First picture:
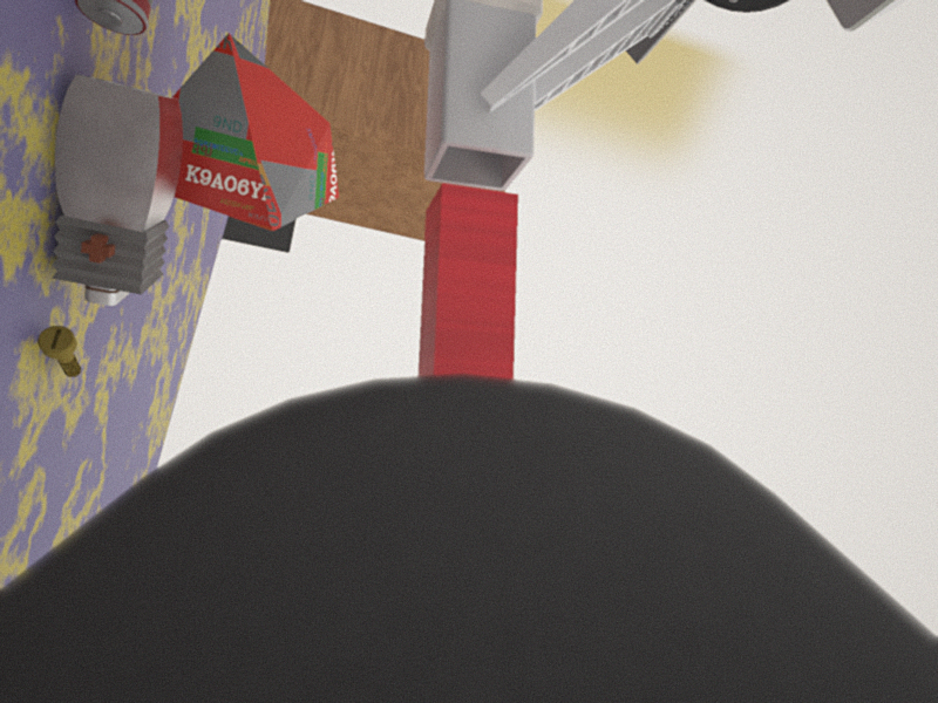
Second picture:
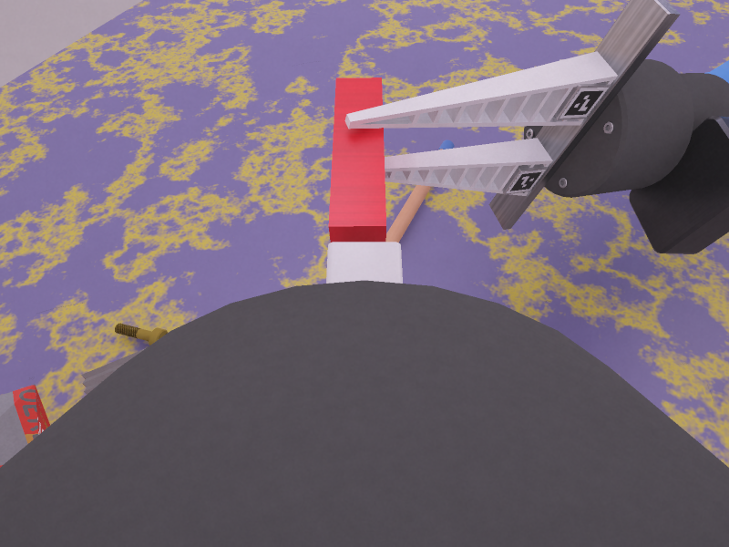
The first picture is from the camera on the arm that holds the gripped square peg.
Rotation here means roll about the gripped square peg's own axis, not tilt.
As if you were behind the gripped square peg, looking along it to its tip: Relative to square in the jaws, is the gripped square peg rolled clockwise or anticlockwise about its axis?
clockwise

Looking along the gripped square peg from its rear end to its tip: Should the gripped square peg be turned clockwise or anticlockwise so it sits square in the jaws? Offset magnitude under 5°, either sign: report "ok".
anticlockwise

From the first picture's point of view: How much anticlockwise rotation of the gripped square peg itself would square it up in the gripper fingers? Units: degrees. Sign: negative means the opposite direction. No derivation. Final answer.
15
